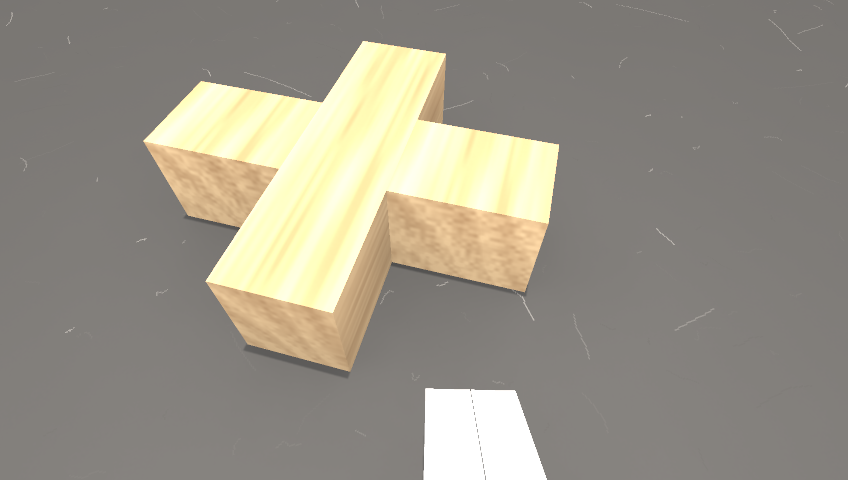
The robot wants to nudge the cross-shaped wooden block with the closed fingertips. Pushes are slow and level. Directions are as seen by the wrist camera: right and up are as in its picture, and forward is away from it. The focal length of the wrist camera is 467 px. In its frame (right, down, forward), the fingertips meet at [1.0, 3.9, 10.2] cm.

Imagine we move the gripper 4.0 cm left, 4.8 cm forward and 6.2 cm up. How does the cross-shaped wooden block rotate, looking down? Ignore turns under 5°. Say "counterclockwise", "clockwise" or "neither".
clockwise

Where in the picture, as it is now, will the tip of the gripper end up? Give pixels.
[329, 167]
